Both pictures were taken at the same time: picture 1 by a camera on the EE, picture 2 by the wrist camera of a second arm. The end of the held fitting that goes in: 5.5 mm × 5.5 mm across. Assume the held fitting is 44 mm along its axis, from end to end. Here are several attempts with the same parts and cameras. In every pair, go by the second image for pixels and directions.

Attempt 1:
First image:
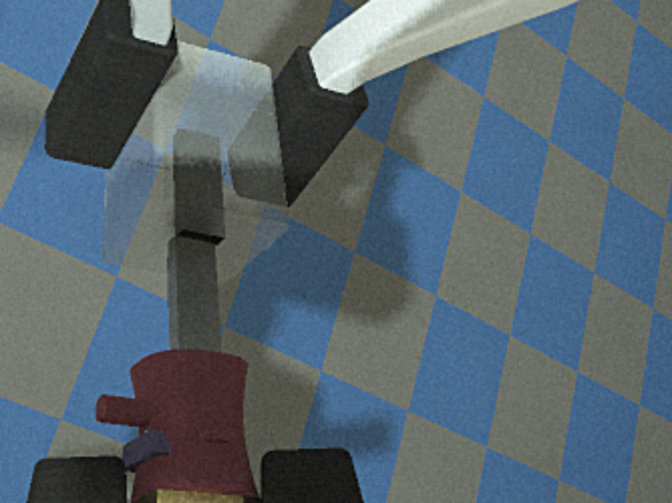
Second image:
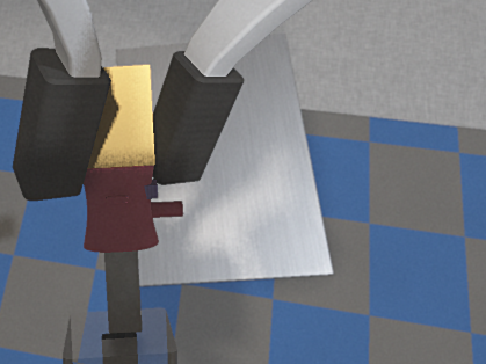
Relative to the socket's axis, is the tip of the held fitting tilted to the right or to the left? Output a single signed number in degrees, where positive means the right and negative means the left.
+0.6
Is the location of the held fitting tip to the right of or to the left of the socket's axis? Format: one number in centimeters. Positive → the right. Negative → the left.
+0.12
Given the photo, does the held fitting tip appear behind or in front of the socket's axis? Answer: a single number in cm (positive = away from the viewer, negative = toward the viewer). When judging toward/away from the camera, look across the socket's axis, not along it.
+0.02
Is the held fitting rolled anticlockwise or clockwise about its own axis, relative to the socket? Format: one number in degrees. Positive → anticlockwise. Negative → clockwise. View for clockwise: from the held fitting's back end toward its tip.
-3.9

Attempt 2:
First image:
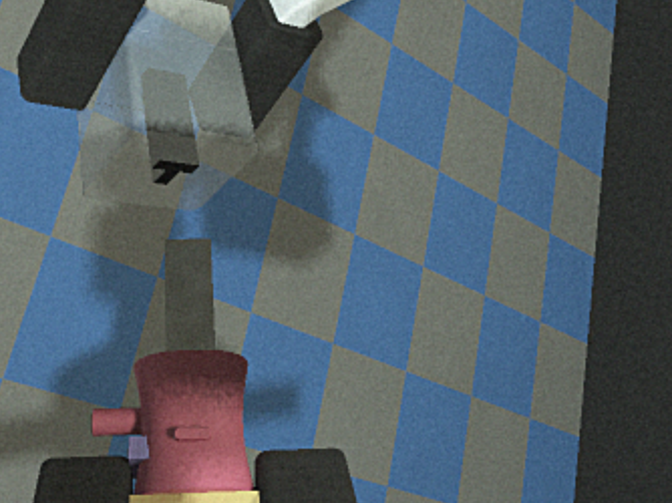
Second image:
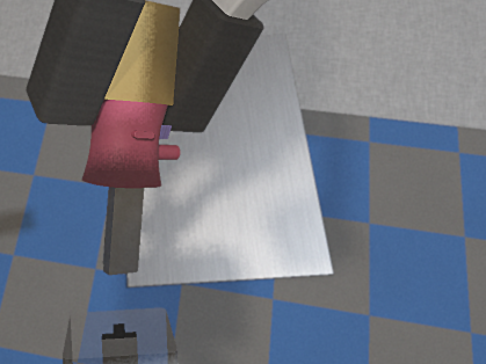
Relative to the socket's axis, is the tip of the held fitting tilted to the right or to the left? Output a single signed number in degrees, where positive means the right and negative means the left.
-6.9
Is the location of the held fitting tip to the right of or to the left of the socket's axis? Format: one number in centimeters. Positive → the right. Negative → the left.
-0.02
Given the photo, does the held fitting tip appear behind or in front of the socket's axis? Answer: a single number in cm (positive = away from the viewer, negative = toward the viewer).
-0.16
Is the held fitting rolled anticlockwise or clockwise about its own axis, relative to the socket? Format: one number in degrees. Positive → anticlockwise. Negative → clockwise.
+28.9

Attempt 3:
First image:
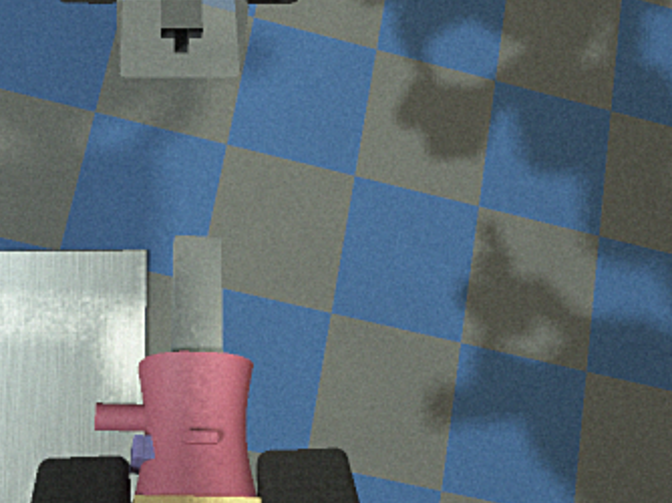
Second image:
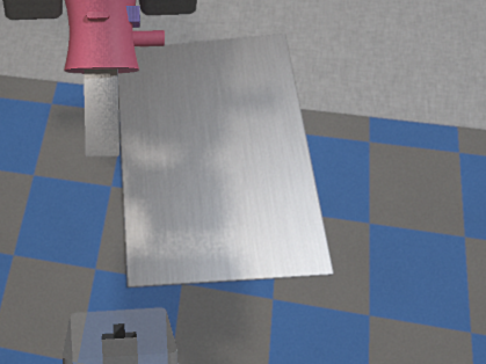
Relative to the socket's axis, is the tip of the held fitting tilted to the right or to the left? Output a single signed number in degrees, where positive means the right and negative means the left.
-1.7
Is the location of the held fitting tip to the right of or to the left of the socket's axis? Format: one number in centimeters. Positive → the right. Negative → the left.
-0.12
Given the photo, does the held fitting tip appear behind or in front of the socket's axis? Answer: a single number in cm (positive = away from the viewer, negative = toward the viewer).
+0.17
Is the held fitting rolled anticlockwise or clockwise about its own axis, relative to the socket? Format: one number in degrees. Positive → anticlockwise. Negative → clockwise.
-4.1

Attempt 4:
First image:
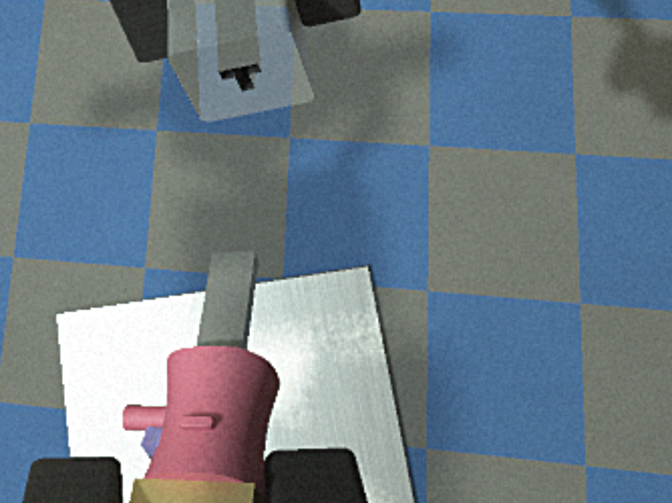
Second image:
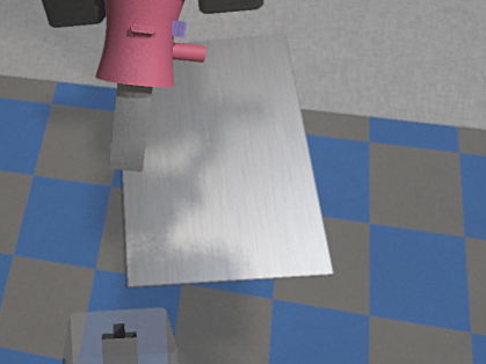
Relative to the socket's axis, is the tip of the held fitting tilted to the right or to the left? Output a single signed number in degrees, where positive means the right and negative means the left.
-8.4
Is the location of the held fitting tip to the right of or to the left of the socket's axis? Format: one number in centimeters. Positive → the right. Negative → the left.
+0.23
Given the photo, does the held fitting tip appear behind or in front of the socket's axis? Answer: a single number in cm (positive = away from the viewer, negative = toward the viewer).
0.00
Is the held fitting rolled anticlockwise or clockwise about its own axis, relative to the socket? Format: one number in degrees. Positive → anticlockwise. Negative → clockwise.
+0.7
